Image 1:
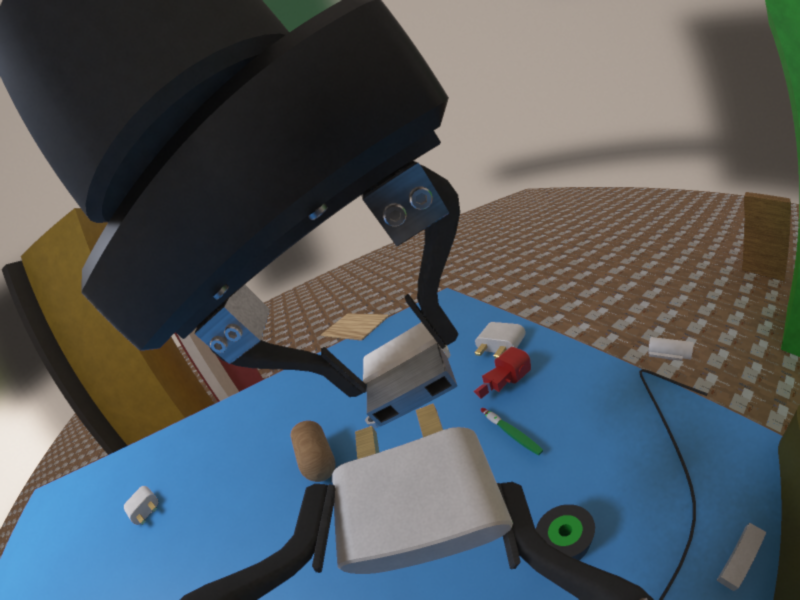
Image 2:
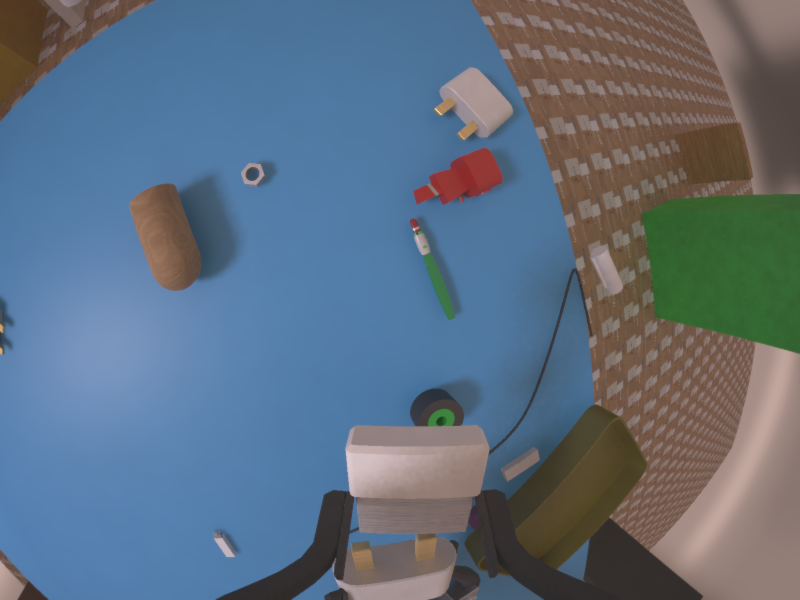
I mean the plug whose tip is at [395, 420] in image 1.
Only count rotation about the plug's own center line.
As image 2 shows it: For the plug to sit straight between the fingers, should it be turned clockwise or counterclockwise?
Counterclockwise
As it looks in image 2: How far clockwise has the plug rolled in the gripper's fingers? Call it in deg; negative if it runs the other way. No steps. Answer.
21
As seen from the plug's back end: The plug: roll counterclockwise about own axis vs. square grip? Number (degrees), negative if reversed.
21
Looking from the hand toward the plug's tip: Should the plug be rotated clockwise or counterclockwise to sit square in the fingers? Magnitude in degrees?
21° clockwise
